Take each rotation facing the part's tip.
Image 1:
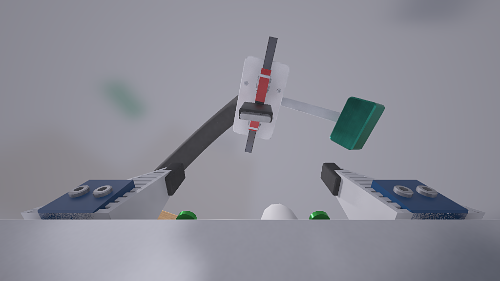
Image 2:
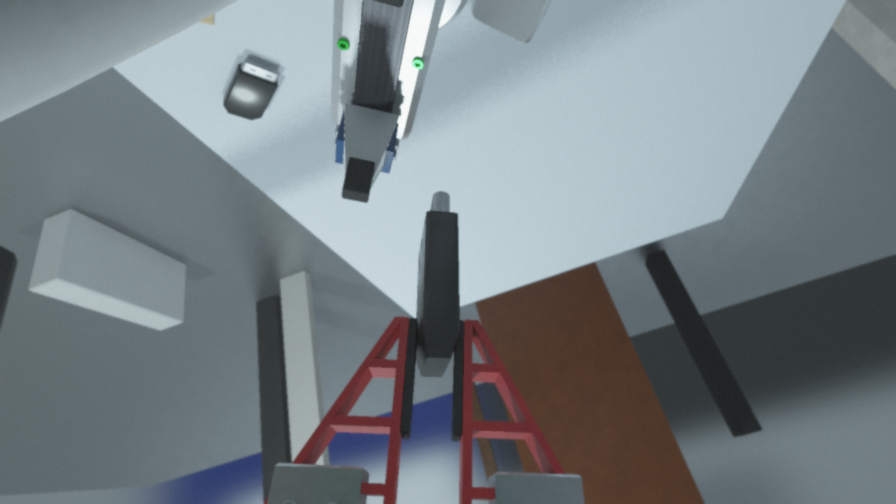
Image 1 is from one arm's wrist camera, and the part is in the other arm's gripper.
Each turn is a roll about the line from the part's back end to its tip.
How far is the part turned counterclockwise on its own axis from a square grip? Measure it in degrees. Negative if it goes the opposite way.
6

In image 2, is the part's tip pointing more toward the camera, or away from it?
Away
